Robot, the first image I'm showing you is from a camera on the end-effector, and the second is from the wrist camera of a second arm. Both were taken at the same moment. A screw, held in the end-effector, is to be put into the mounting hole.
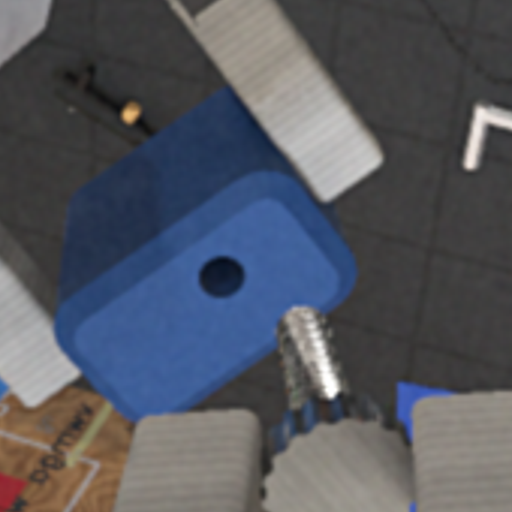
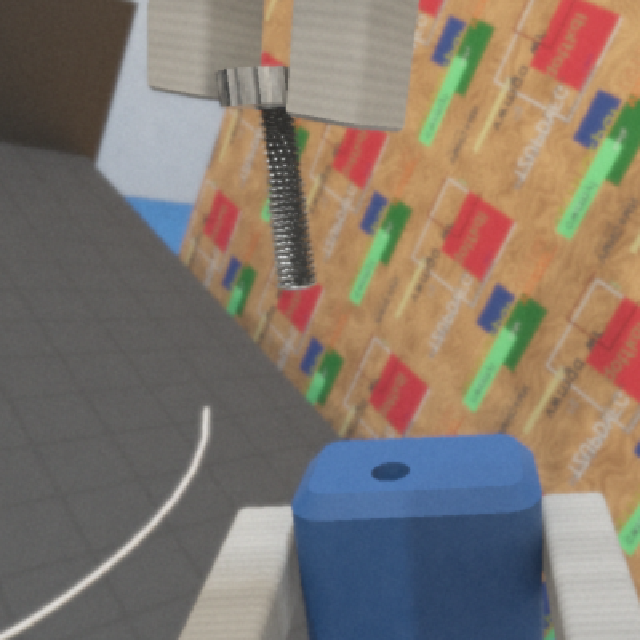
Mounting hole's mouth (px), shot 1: (221, 277)
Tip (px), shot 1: (301, 329)
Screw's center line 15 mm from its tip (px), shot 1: (325, 419)
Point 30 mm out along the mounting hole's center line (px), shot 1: (244, 425)
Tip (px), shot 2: (297, 285)
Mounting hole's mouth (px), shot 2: (390, 471)
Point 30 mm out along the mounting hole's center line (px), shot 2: (372, 252)
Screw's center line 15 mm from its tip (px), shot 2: (282, 157)
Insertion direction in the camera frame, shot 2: [0.04, 0.96, 0.27]
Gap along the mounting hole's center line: 27 mm
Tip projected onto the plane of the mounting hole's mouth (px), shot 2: (319, 485)
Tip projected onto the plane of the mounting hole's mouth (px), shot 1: (271, 212)
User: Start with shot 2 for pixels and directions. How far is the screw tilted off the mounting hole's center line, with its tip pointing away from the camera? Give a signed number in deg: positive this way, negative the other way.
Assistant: 0
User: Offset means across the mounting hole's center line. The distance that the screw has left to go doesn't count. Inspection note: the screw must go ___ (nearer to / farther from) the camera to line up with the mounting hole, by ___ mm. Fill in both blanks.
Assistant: Farther from, 1 mm
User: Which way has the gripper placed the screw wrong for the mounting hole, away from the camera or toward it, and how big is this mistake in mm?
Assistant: Toward the camera, 1 mm.
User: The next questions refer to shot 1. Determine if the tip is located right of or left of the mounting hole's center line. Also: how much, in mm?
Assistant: 7 mm right
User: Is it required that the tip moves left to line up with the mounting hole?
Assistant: Yes
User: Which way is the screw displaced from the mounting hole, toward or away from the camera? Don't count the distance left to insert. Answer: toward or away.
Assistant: toward
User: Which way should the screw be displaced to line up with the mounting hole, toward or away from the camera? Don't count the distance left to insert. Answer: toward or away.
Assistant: away
